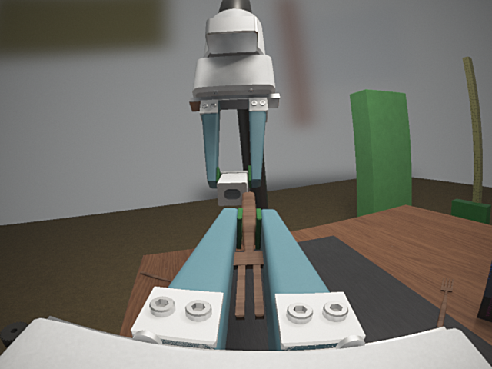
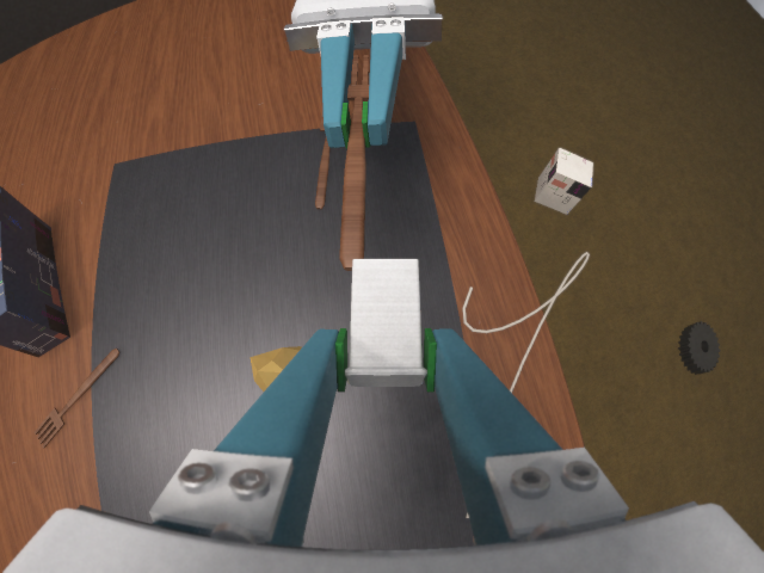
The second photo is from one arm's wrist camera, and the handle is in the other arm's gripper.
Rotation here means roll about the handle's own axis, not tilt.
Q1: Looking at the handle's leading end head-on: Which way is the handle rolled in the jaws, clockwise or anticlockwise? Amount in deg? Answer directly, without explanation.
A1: clockwise, 4.4 degrees

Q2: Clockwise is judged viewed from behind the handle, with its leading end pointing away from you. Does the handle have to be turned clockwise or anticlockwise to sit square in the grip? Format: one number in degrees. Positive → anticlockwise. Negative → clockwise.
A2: -4.4

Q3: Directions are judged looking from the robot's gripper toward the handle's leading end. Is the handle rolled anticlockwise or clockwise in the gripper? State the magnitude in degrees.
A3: anticlockwise, 4.4 degrees
